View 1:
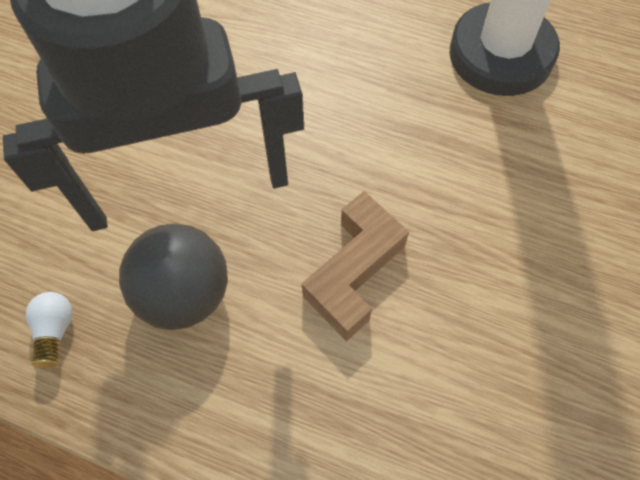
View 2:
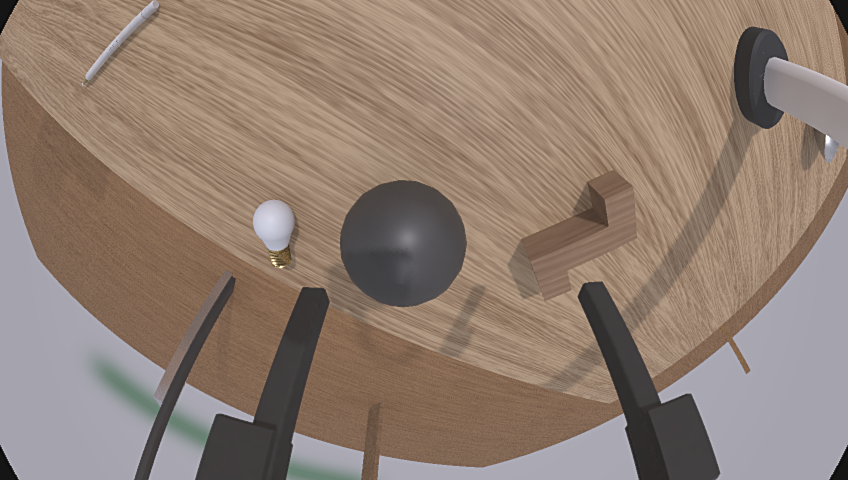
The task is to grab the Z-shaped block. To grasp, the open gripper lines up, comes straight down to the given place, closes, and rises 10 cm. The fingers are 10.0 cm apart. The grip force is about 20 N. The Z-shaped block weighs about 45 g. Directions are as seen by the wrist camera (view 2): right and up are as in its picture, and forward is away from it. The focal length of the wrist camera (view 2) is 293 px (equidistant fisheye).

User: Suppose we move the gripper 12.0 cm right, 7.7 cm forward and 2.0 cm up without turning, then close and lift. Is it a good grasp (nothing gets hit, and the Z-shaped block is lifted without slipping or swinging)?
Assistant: No

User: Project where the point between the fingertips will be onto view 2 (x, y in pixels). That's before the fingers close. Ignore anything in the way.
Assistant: (607, 241)

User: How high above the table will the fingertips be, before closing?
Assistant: 1.8 cm
